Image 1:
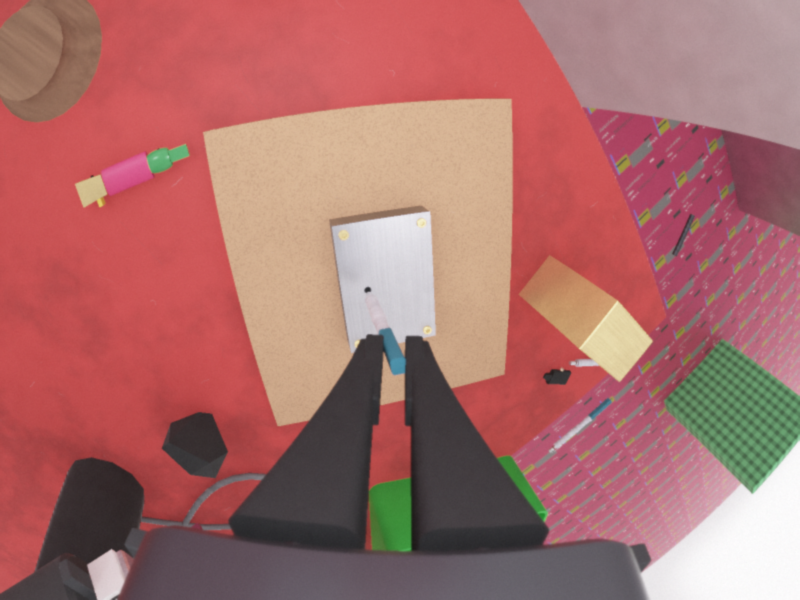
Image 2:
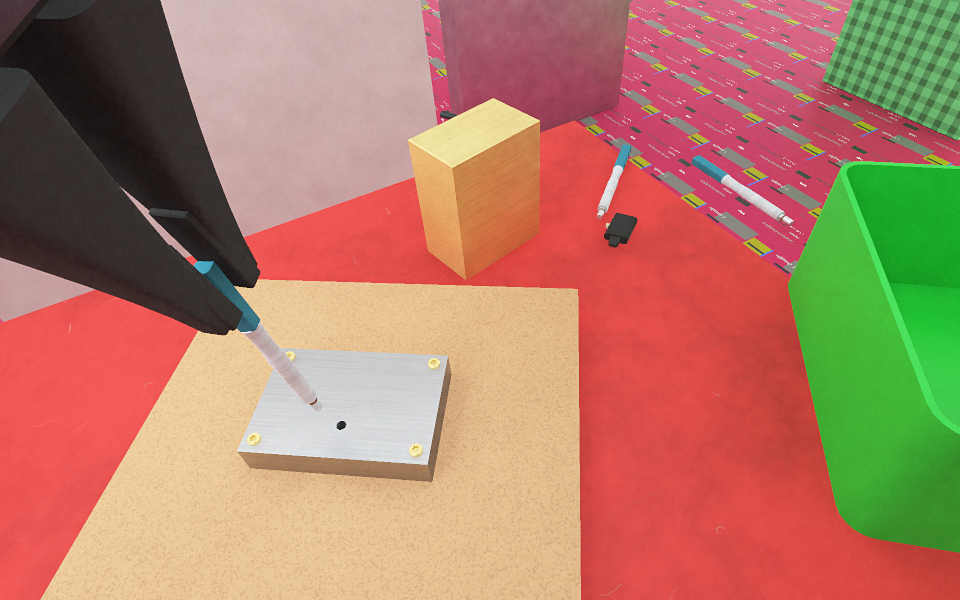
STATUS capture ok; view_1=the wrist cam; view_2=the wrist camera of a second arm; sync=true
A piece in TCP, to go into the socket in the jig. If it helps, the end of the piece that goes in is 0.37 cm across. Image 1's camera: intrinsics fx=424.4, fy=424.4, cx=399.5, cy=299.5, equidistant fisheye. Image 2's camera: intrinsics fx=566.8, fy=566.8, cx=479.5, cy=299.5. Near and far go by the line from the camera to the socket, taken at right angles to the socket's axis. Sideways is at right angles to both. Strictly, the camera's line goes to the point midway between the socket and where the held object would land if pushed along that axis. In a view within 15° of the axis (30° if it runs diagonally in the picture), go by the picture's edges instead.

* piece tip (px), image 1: (369, 295)
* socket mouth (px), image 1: (367, 290)
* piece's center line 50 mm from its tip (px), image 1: (384, 332)
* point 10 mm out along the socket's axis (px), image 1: (371, 297)
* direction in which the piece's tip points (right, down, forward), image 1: [-0.19, -0.32, 0.93]
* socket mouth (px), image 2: (341, 425)
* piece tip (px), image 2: (318, 407)
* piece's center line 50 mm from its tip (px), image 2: (255, 331)
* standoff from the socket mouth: 15.9 mm
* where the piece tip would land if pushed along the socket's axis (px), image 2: (329, 428)
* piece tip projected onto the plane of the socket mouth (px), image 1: (363, 283)
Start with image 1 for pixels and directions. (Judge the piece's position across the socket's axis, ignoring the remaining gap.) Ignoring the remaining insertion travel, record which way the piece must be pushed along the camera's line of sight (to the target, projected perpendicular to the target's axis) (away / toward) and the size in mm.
Away, 5.1 mm
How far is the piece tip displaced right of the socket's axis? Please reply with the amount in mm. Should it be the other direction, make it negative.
-0.4
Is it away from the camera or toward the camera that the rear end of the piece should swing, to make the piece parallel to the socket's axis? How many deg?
away, 8°
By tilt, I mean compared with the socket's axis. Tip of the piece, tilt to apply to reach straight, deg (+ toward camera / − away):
8°
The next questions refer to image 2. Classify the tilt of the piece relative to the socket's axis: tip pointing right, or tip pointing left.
right
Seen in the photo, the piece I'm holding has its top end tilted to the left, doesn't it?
Yes
